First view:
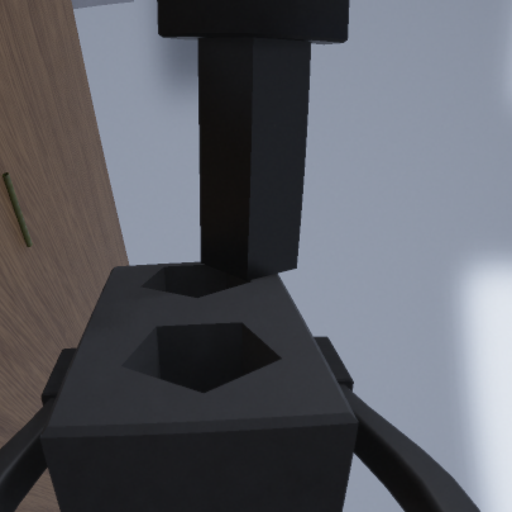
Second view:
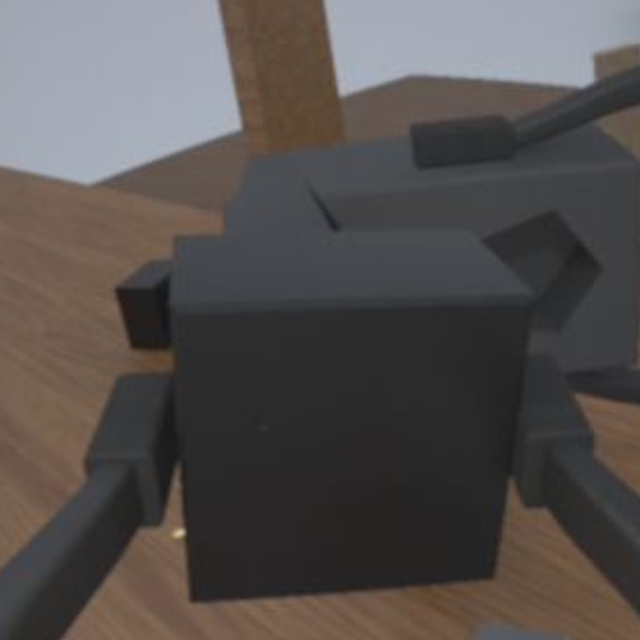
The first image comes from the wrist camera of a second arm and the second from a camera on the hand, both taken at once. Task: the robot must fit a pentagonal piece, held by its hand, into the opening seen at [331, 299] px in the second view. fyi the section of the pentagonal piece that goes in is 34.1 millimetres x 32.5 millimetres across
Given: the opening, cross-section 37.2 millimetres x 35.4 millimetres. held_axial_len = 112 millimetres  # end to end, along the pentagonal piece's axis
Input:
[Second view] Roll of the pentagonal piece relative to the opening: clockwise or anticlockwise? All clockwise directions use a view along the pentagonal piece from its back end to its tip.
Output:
Clockwise
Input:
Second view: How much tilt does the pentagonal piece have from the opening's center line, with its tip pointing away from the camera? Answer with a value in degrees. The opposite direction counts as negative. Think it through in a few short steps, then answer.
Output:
Tip at [279, 240]
50 mm back along its center line: [302, 309]
If it were straight, that would be at [268, 320]
The difference has a component of 10.9 px nearer to the camera
At about 4.42 px/mm, that's 10.9 / 4.42 = 2.5 mm
Its back end leans asin(2.5 / 50) = 3° that way, so its tip points further from the camera
Final answer: 3
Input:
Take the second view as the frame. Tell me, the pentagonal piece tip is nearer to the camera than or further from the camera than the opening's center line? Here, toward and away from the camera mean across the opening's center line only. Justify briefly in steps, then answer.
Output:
The second view: tip at [279, 240], opening at [331, 299]
The first view: tip at [249, 259], opening at [195, 278]
Let g be the gap along the axis, d the offset away from the second view's camera, and s the offset to the right in the second view
s ≈ -14.4 mm
In the second view it looks -15.6 mm out along the axis: 0.39 g + 0.92 d + 0.07 s = -15.6
In the first view it looks 6.3 mm out along the axis: 0.95 g + 0.06 d - 0.31 s = 6.3
Solving: g = 3.0 mm, d = -17.1 mm
Final answer: Nearer
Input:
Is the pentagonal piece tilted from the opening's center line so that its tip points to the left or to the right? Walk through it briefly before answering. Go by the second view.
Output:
Tip at [279, 240]
50 mm back along its center line: [302, 309]
If it were straight, that would be at [268, 320]
The difference has a component of 33.3 px to the right
At about 4.84 px/mm, that's 33.3 / 4.84 = 6.9 mm
Its back end leans asin(6.9 / 50) = 8° that way, so its tip points to the left
Final answer: Left
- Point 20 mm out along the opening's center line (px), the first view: [193, 221]
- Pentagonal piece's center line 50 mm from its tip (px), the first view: [253, 121]
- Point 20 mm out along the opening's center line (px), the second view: [331, 331]
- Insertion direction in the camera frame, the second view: [-0.02, -0.49, 0.87]
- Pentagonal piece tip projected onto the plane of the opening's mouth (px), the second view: [279, 236]
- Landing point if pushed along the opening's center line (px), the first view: [249, 266]
